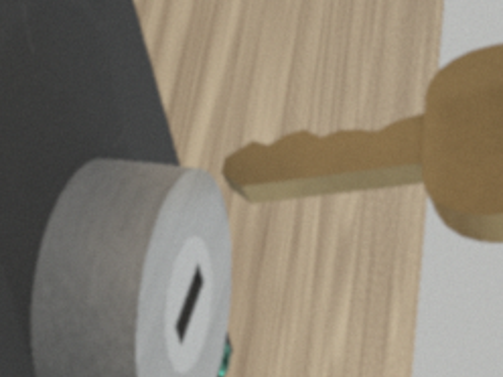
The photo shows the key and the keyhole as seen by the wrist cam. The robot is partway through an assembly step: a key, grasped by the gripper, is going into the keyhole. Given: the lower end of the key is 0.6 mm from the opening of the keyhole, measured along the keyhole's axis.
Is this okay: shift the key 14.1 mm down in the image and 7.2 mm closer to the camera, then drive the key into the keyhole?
Not yet. Tilt the key's back end 12.2 degrees down in the image and 7.2 degrees farther from the camera, pivoting on its tip. Then make that move, and slide it straight in.
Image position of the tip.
(227, 173)
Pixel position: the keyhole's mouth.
(189, 303)
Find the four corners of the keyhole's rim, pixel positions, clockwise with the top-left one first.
(197, 261), (203, 282), (180, 346), (174, 326)
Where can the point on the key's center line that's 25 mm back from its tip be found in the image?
(460, 141)
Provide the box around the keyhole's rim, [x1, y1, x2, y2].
[174, 261, 203, 346]
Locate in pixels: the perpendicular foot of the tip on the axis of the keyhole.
(194, 304)
